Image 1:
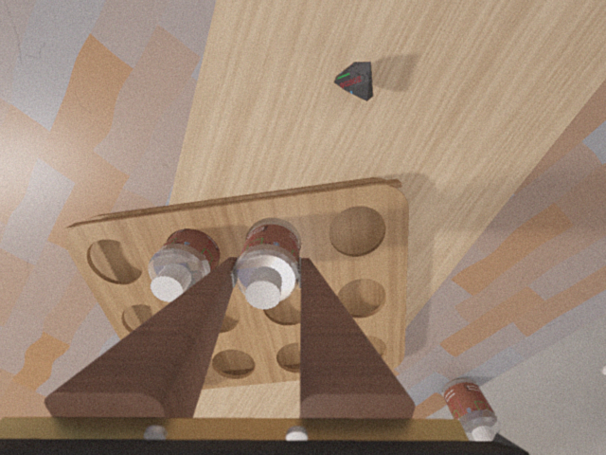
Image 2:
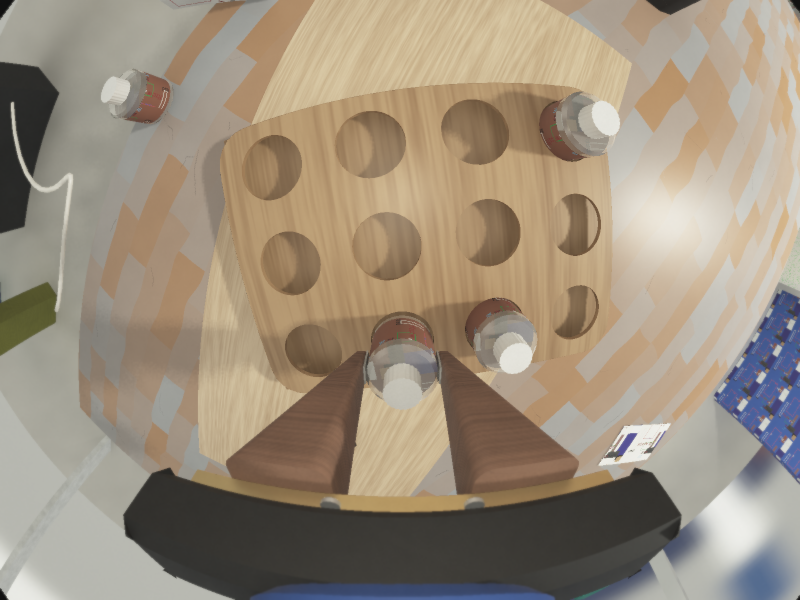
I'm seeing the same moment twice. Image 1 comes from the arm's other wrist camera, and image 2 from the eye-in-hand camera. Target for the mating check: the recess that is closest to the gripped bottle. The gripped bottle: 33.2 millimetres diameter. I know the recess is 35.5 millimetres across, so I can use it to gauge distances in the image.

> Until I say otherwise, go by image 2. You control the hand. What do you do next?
It's lined up and straight, so push it straight in.
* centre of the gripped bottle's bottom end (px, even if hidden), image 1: (273, 244)
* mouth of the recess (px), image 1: (273, 243)
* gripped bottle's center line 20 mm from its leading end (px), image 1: (269, 261)
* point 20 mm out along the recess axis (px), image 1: (270, 259)
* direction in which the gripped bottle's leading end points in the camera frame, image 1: [0.00, -0.43, 0.90]
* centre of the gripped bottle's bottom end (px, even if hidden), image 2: (402, 341)
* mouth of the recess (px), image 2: (402, 340)
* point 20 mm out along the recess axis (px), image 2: (402, 358)
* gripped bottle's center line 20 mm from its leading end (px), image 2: (402, 359)
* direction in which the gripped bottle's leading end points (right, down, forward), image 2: [0.00, -0.33, 0.94]
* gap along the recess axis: 1 mm
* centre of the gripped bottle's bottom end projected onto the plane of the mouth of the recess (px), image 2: (402, 340)
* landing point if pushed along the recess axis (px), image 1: (273, 243)
